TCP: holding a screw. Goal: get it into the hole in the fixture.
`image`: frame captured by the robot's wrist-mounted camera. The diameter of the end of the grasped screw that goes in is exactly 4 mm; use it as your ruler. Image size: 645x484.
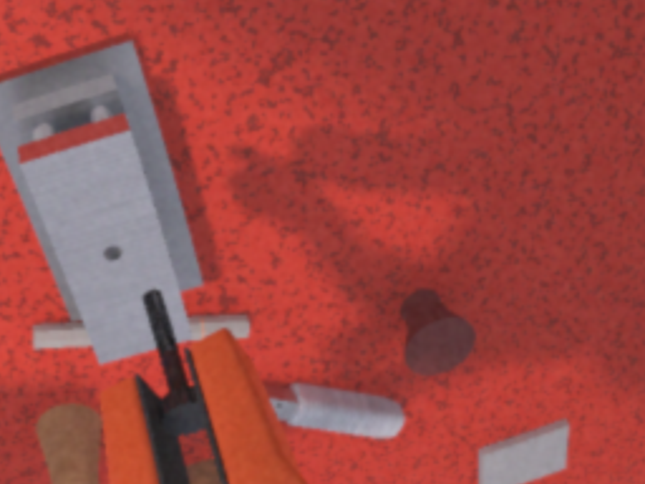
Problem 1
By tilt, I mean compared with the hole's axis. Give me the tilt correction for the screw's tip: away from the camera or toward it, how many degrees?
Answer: Away from the camera, 5°
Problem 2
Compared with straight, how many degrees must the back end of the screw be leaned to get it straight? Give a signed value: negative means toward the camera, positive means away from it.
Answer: -5°
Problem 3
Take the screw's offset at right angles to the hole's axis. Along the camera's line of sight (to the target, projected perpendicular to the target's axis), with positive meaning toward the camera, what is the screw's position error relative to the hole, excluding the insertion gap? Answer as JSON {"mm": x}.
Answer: {"mm": 16.8}
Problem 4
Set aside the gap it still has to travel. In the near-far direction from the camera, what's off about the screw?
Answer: It's too near the camera.
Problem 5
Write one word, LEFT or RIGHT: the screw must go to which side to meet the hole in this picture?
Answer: LEFT
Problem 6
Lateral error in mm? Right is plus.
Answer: 6.0 mm
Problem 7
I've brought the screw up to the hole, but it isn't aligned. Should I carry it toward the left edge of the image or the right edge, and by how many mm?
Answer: The left edge, 6.0 mm
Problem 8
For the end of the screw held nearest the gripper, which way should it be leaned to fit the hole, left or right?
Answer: left
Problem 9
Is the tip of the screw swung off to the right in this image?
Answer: No.
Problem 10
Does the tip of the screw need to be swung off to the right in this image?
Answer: Yes.
